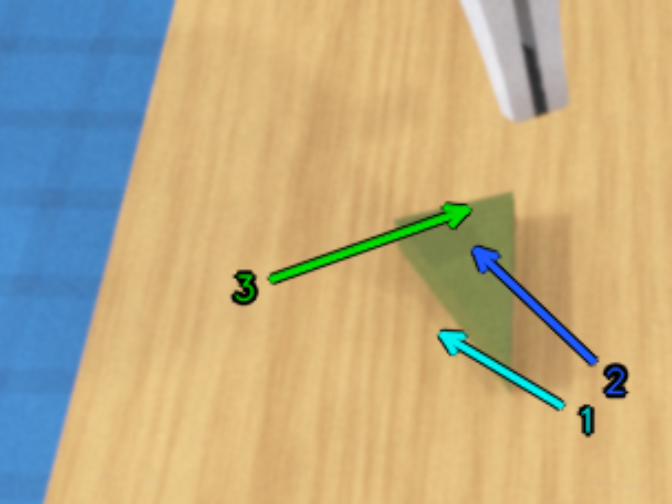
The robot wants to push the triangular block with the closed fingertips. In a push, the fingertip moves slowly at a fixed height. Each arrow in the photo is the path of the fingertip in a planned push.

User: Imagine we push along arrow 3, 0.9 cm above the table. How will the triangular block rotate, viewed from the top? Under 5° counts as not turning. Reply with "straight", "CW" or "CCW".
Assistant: CW
